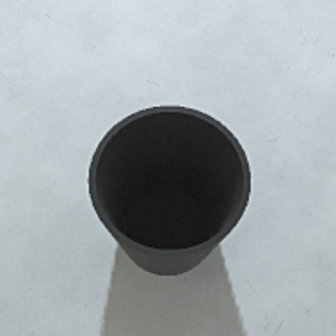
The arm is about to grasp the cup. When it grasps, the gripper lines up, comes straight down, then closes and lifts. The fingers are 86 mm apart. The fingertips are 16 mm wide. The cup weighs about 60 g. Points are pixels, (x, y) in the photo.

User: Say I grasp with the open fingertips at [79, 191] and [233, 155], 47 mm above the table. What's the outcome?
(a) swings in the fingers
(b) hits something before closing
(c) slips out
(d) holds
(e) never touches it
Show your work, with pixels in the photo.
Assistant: Way in: clear.
The fingers overlap it by 31 mm from their tips.
Width at the pads: 76 mm
Once gripped, the pads press on it about 5° from head-on.
Weight: about 60 g
Center of mass: [168, 209], 18 mm horizontally from the middle of where it's gripped
The pads can hold that.
Answer: d
